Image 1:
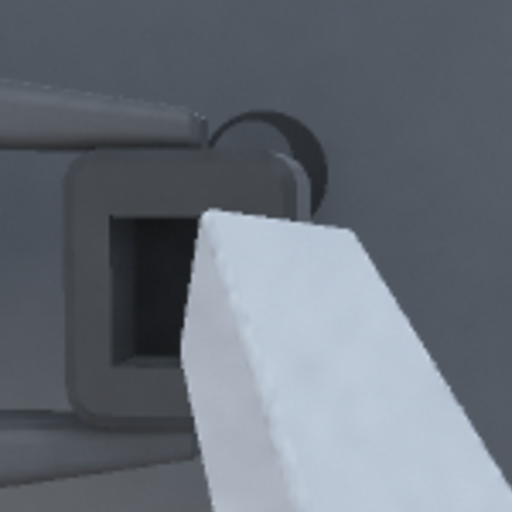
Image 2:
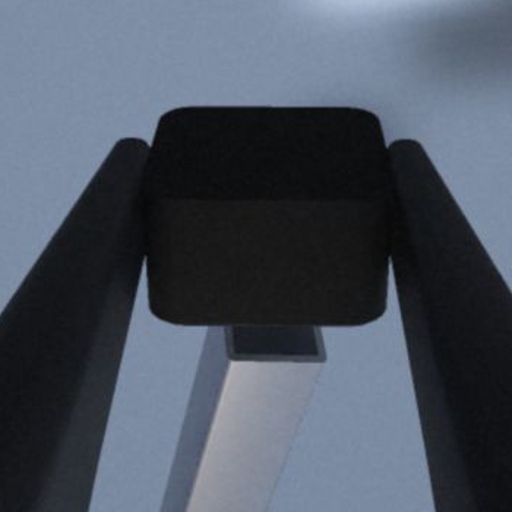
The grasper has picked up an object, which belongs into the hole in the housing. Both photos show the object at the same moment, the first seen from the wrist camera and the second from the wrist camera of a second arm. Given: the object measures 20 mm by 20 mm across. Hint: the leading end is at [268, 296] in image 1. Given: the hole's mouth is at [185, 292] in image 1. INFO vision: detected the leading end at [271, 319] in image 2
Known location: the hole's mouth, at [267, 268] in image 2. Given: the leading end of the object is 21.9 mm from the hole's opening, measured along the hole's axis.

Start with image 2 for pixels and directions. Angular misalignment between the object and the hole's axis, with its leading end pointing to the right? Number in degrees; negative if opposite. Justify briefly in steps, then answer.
Leading end at [271, 319]
50 mm back along its center line: [226, 458]
If it were straight, that would be at [271, 501]
The difference has a component of 45.5 px to the left
At about 4.4 px/mm, that's 45.5 / 4.4 = 10.3 mm
Its tail end leans asin(10.3 / 50) = 12° that way, so its leading end points to the right
So: 12
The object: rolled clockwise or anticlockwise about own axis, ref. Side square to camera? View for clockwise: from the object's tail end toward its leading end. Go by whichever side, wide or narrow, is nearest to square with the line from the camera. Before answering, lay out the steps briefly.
Across its leading end, its midline runs from [222, 317] to [319, 320]
Square to the camera, that would run from [224, 303] to [319, 336]
So it's rolled about 22° clockwise
So: clockwise
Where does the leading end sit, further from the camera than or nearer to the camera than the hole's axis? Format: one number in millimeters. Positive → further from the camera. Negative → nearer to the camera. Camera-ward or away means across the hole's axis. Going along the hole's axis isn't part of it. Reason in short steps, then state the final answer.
Leading end at [271, 319], hole at [267, 268]
Gap along the axis ≈ 21.9 mm
Pushed straight in, it lands at [271, 225]
Its miss has a component of 42.7 px further from the camera
Scale that way ≈ 3.12 px/mm
Offset = 42.7 / 3.12 = 13.7 mm
So: 13.7
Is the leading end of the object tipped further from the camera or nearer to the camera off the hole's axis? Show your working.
Leading end at [271, 319]
50 mm back along its center line: [226, 458]
If it were straight, that would be at [271, 501]
The difference has a component of 36.6 px further from the camera
At about 3.61 px/mm, that's 36.6 / 3.61 = 10.1 mm
Its tail end leans asin(10.1 / 50) = 12° that way, so its leading end points nearer to the camera
So: nearer
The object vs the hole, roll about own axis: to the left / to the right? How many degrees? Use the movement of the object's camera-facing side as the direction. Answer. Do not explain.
9° right
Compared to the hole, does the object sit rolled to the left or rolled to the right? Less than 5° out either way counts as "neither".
right
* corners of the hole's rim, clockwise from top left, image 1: [109, 215], [260, 217], [261, 369], [111, 367]
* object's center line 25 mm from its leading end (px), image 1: [290, 352]
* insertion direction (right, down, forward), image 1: [0.03, -0.14, 0.99]
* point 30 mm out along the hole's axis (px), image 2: [267, 401]
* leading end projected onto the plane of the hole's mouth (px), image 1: [284, 288]
